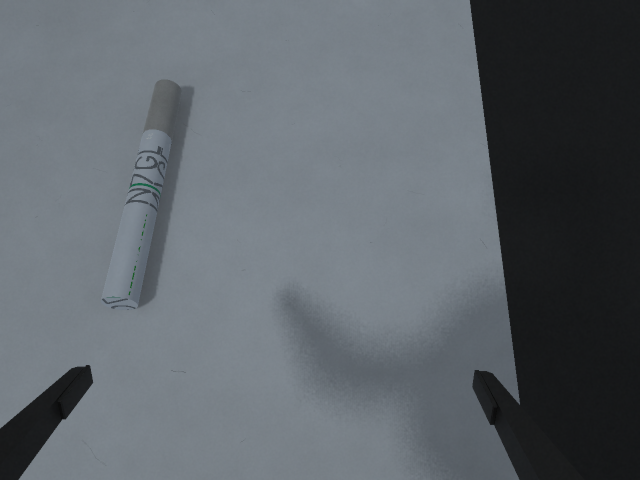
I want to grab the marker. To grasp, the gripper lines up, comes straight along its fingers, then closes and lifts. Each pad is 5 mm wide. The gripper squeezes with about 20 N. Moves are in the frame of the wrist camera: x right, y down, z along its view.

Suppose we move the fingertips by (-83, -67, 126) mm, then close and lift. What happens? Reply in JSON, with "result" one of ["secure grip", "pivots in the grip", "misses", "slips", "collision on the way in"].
{"result": "secure grip"}
